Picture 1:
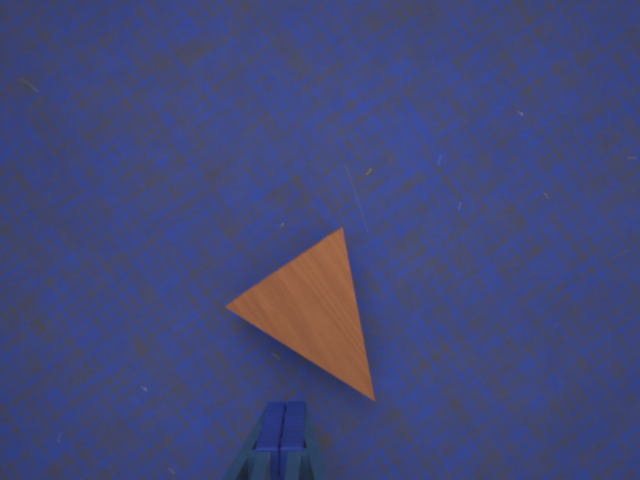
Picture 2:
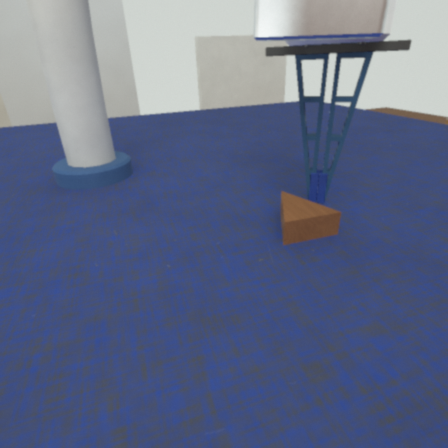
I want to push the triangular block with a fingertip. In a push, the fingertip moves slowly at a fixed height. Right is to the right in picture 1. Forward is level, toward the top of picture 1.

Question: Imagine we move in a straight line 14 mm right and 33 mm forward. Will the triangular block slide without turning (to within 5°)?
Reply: No.

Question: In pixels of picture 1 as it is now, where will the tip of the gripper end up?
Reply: (326, 323)

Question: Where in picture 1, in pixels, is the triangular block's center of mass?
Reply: (314, 305)
